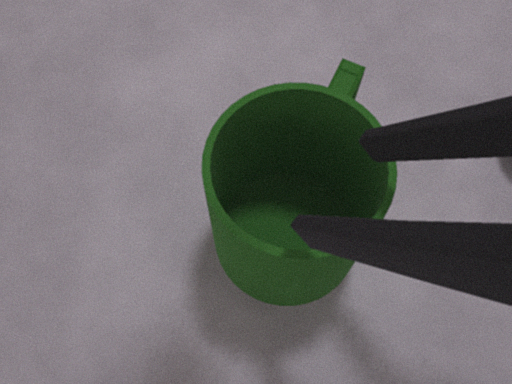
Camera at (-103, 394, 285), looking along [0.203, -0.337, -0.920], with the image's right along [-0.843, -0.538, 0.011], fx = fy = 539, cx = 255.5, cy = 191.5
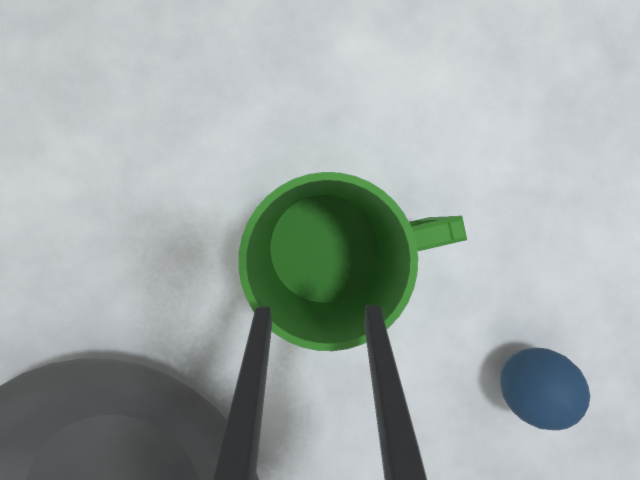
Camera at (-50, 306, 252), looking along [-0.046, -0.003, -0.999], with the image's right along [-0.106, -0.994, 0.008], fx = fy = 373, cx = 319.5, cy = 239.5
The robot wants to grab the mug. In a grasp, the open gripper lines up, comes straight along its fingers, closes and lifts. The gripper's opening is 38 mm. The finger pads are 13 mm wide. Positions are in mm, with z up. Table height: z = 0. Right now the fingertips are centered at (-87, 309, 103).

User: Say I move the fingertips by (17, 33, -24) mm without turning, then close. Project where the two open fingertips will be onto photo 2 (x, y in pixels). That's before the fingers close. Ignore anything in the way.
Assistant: (202, 274) and (283, 273)

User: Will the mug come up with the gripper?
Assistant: Yes

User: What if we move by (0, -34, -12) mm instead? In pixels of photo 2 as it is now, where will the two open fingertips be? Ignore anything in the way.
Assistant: (351, 300) and (437, 299)

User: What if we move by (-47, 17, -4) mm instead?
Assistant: (245, 426) and (335, 425)

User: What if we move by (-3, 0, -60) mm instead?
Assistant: (284, 294) and (351, 293)

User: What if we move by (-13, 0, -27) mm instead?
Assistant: (281, 328) and (360, 327)

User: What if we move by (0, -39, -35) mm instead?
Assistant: (357, 289) and (432, 288)

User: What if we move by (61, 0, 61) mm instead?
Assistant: (209, 124) and (371, 123)

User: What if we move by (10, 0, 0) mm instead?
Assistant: (268, 291) and (362, 289)

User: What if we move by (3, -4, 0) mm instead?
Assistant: (280, 307) and (373, 306)
